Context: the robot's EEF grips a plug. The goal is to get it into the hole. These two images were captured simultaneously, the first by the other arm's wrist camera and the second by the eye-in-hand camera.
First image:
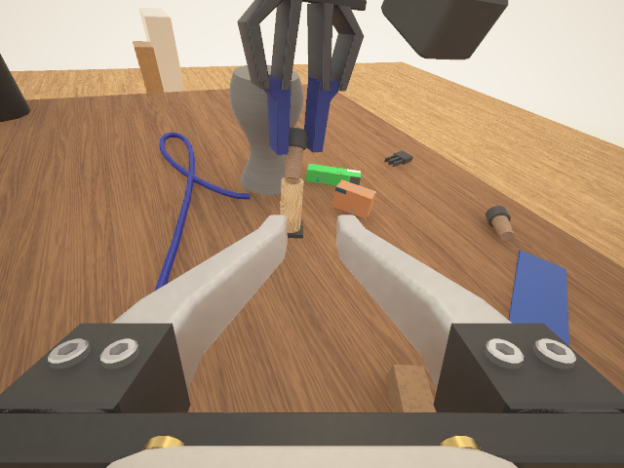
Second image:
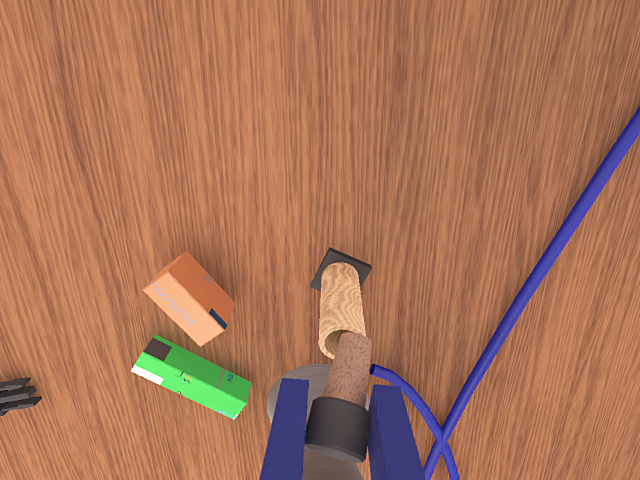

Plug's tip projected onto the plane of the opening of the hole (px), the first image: (291, 185)
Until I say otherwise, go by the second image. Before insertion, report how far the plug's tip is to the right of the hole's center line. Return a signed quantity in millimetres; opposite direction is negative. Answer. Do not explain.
6
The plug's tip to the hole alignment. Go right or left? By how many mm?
Left, 6 mm
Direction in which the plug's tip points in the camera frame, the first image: [-0.09, 0.99, 0.11]
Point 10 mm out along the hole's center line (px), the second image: (343, 361)
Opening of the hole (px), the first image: (292, 180)
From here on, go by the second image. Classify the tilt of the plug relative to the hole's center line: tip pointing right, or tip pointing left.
Right
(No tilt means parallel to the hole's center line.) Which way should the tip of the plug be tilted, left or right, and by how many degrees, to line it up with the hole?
Left, 15 degrees
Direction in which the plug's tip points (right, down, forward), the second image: [0.25, -0.76, 0.60]
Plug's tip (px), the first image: (291, 178)
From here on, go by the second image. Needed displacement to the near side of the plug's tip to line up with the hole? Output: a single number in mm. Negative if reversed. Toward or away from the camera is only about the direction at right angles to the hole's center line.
-9
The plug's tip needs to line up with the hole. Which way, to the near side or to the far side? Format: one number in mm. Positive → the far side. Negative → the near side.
9
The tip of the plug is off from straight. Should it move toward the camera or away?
away
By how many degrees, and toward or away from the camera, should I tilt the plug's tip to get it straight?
23 degrees, away from the camera.
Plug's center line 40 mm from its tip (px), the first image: (295, 131)
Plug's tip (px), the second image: (356, 339)
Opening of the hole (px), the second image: (342, 343)
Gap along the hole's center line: 7 mm
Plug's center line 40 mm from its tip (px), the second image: (333, 450)
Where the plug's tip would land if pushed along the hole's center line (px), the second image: (355, 327)
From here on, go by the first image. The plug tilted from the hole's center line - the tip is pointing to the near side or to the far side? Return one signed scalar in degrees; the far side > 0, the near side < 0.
-27
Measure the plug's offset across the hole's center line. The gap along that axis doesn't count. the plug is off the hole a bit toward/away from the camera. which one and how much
toward, 10 mm
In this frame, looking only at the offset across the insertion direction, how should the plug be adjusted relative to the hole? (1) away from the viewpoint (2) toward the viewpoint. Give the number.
1
